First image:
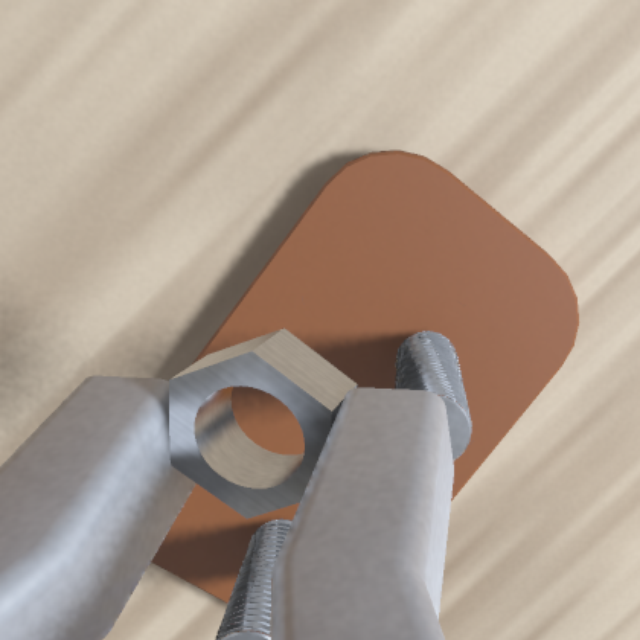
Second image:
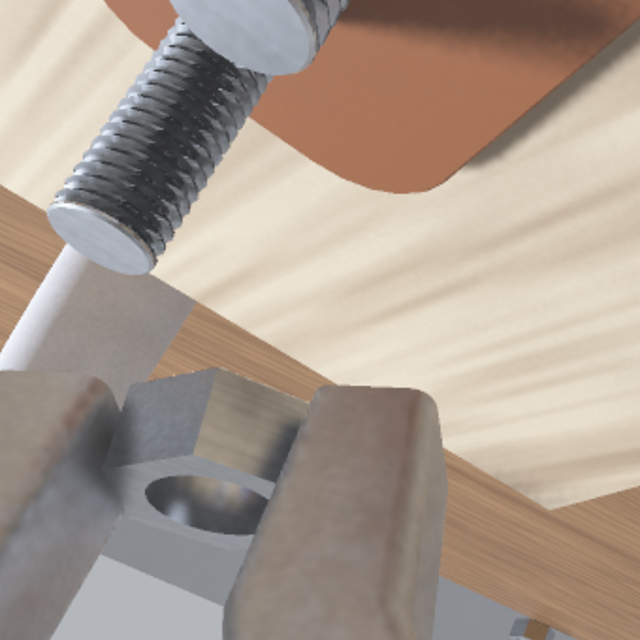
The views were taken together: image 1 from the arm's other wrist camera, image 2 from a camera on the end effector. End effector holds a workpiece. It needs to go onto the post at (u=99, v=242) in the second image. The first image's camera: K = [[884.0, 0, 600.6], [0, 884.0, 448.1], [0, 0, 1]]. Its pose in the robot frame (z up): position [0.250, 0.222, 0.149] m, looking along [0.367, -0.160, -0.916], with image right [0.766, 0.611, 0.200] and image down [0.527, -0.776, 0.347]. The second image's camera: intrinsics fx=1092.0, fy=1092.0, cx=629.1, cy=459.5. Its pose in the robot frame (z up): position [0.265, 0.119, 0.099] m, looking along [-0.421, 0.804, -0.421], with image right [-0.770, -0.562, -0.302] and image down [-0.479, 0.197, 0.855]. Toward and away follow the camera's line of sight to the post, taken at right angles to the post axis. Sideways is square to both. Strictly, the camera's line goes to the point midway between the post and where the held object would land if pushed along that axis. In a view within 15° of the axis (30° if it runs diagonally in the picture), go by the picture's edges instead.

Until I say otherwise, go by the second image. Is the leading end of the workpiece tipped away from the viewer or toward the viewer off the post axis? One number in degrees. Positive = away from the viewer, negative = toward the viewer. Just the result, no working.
11
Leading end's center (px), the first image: (281, 408)
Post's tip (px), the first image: (432, 432)
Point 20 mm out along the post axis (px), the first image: (439, 515)
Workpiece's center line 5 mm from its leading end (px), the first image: (258, 430)
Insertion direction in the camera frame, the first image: [-0.20, -0.35, 0.92]
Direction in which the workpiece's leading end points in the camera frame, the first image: [0.05, -0.40, 0.92]
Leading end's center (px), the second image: (237, 421)
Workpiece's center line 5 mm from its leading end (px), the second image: (220, 483)
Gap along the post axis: 8.0 mm
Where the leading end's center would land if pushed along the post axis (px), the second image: (286, 330)
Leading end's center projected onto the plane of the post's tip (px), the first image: (292, 382)
